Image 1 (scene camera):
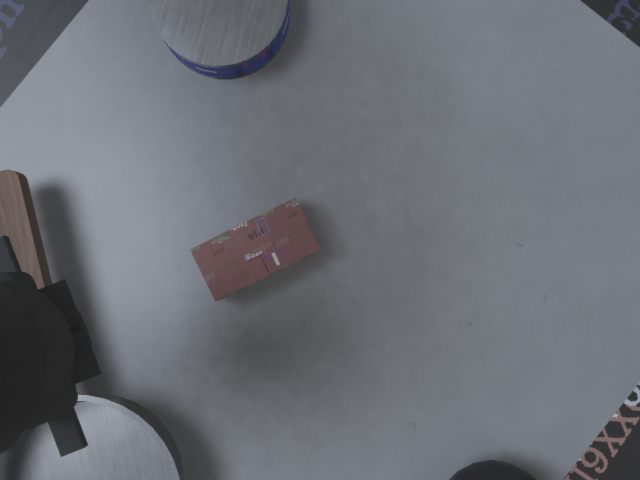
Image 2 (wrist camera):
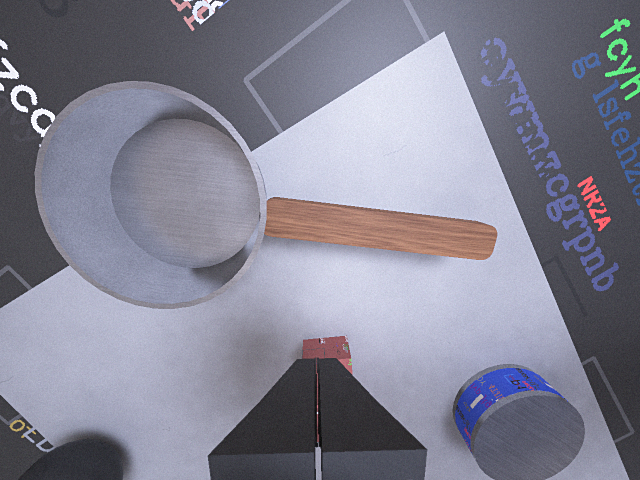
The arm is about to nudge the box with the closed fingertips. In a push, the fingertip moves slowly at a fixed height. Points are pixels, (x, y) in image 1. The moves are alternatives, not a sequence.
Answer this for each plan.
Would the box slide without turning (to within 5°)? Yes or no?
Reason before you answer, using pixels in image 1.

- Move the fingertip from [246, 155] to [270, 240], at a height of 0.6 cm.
Center of mass: [257, 250]
Looking along the push, its line passes 0.9 cm left of the center of mass.
Pushing on the left turns it clockwise.
Answer: No

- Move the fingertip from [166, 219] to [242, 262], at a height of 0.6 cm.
Center of mass: [257, 250]
Looking along the push, its line passes 1.2 cm right of the center of mass.
Pushing on the right turns it counterclockwise.
Answer: No

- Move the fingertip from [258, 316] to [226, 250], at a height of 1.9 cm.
Center of mass: [257, 250]
Looking along the push, its line passes 1.8 cm left of the center of mass.
Pushing on the left turns it clockwise.
Answer: No

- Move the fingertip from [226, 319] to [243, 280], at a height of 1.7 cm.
Center of mass: [257, 250]
The line of the push goes through the center of mass.
The fingertip meets that side 50° from head-on, so it slides along it, and the force ends up left of the center of mass.
That turns it clockwise.
Answer: No

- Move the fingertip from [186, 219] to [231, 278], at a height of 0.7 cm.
Center of mass: [257, 250]
Looking along the push, its line passes 2.5 cm right of the center of mass.
Pushing on the right turns it counterclockwise.
Answer: No

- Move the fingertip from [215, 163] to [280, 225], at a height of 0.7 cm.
Center of mass: [257, 250]
Looking along the push, its line passes 2.1 cm left of the center of mass.
Pushing on the left turns it clockwise.
Answer: No
